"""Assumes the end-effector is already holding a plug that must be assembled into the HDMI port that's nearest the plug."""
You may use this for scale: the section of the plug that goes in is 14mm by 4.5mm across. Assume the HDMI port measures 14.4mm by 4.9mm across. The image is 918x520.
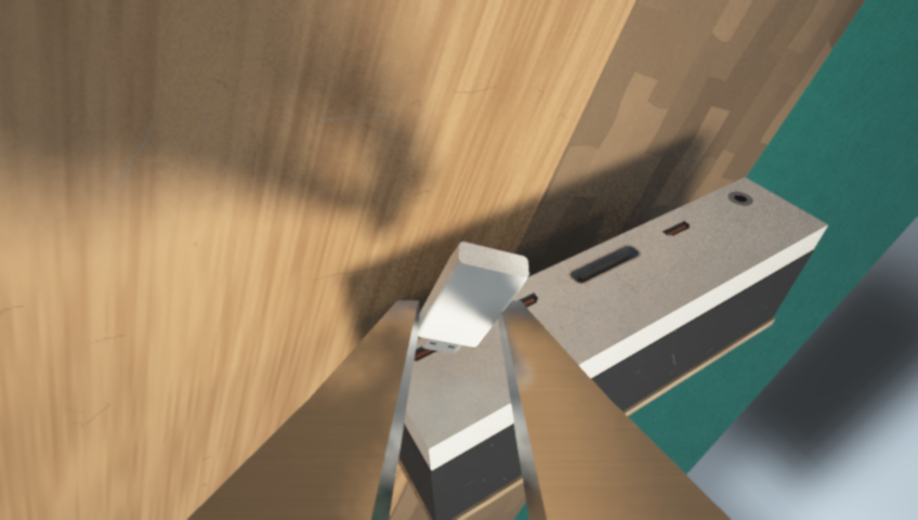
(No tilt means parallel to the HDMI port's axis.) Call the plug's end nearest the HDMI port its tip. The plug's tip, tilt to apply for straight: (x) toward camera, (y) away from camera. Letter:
x
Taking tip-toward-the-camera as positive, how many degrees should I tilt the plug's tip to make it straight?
11 degrees
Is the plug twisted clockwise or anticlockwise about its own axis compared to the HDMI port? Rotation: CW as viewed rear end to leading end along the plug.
Clockwise
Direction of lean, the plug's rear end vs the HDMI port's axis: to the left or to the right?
Right
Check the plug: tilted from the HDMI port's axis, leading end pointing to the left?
Yes
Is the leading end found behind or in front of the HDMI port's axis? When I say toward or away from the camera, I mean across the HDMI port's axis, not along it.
In front
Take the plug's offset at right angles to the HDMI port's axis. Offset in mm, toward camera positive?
8.1 mm
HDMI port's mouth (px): x=426, y=350
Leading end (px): x=438, y=345
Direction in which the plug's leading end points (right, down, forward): [-0.33, 0.58, 0.75]
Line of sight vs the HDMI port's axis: 37 deg
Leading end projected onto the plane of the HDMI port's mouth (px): x=439, y=368
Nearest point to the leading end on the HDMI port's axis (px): x=423, y=326
